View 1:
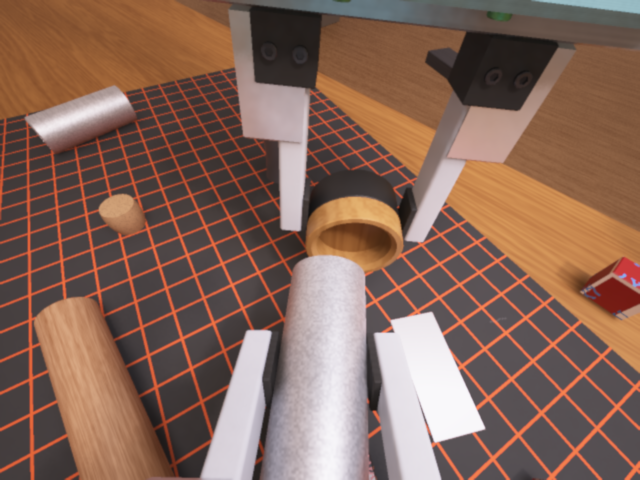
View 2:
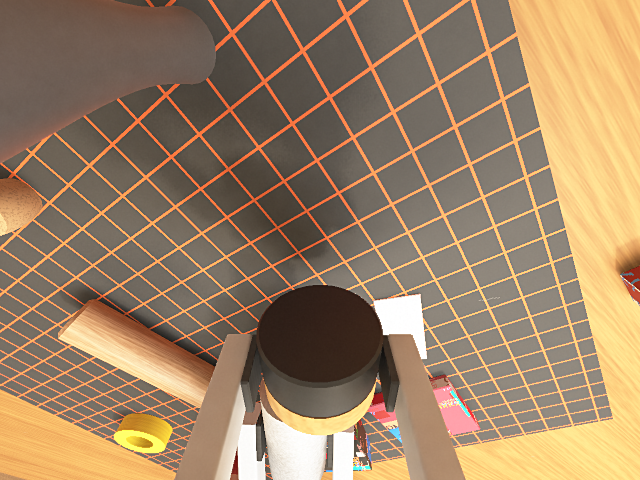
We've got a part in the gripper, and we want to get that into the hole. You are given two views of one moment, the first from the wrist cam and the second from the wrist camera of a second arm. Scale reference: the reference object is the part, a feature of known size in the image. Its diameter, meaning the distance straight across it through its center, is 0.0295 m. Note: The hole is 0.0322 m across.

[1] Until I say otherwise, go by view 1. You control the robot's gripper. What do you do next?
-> Move the part 10.4 mm to the right and 1.7 mm toward the viewer. Then slide it straight in.
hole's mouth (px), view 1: [353, 250]
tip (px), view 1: [328, 276]
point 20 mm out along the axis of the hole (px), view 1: [354, 292]
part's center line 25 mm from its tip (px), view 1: [324, 336]
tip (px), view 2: [295, 386]
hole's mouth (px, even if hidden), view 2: [320, 376]
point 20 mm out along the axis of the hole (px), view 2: [320, 404]
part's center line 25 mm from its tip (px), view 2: [296, 418]
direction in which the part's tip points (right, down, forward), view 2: [0.03, -0.85, -0.52]
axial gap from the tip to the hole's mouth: 11.9 mm
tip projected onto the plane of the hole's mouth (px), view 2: [294, 368]
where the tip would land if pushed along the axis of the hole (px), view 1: [329, 252]
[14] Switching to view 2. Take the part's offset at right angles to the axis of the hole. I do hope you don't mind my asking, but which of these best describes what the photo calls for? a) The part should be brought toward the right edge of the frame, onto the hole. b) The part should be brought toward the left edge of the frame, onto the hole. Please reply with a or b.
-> a
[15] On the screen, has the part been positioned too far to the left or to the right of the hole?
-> It has been positioned too far to the left.
